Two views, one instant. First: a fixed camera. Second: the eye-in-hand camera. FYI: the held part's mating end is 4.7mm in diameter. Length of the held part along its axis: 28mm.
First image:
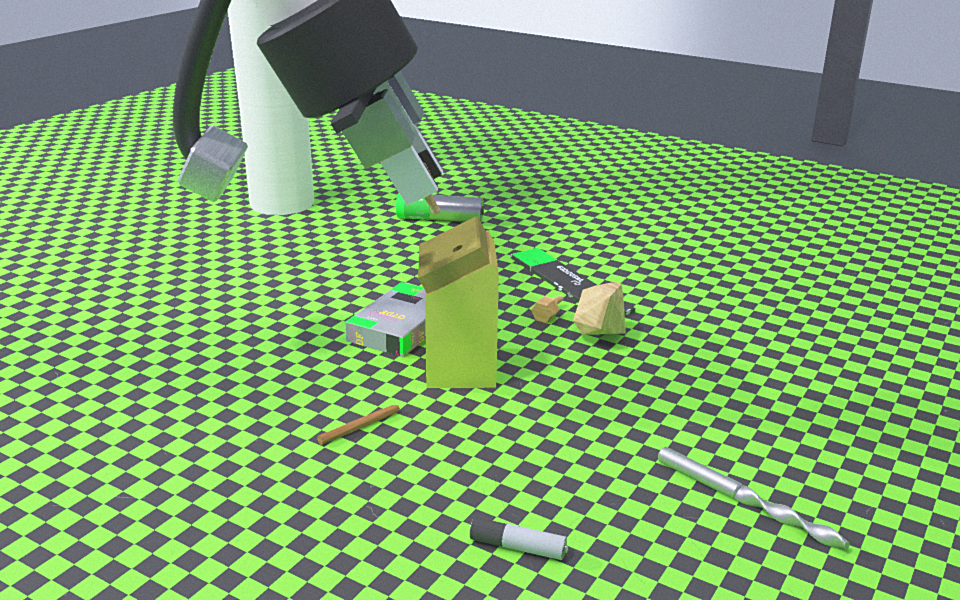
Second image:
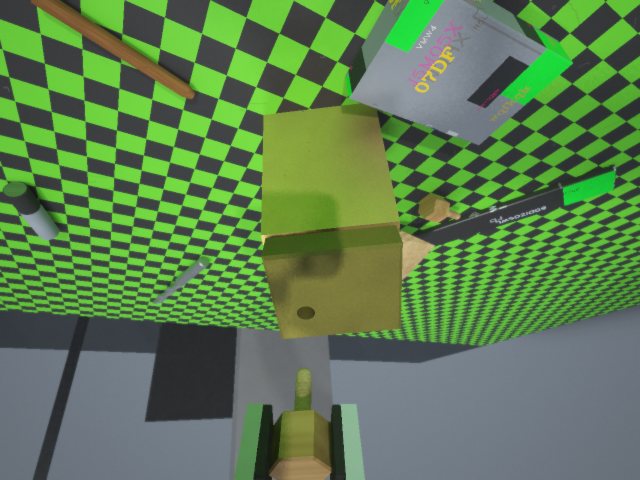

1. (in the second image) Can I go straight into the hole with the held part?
Yes. It's lined up and straight, so guide it straight in.
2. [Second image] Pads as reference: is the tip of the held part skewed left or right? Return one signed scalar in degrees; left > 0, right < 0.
-1
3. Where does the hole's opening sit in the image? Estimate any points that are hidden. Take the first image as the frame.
[457, 248]
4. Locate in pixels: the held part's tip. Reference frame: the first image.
[438, 213]
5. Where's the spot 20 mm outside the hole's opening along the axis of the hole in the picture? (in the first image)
[440, 219]
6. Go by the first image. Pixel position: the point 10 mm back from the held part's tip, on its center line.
[429, 198]
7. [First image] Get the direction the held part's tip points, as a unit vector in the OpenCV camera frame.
[0.45, 0.78, 0.42]
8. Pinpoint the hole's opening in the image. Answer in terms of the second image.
[305, 313]
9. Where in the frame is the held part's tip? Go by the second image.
[304, 369]
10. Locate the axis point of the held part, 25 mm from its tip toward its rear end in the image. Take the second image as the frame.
[300, 457]
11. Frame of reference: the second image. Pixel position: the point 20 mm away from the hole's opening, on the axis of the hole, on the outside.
[304, 359]
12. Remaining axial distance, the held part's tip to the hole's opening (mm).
23.5 mm
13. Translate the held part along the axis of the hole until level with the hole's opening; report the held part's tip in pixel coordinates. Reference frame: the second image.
[305, 313]
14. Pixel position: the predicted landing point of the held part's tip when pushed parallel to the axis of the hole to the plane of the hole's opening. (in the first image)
[457, 248]
